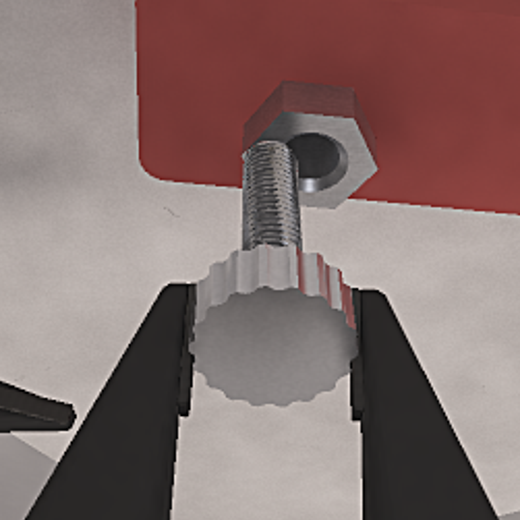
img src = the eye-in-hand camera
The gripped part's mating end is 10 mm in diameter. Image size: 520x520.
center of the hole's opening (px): (310, 163)
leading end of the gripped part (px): (270, 162)
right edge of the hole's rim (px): (339, 163)
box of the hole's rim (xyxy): [280, 139, 339, 185]
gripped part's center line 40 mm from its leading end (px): (273, 308)
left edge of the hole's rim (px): (280, 162)
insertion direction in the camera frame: [0.00, -0.77, 0.64]
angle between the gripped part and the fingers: 14°
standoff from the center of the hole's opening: 2.0 mm
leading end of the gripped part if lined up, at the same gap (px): (310, 170)
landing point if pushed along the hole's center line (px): (270, 155)
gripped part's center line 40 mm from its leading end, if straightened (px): (263, 334)
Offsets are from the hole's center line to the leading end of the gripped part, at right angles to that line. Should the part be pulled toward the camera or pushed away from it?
pushed
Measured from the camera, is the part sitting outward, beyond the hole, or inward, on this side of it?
Inward
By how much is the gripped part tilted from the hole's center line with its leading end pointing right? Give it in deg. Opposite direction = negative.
-2
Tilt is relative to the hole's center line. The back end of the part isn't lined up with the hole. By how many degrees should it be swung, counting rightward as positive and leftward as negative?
-2°
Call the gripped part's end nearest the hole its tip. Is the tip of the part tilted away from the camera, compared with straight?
Yes
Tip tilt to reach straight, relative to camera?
8° toward the camera.
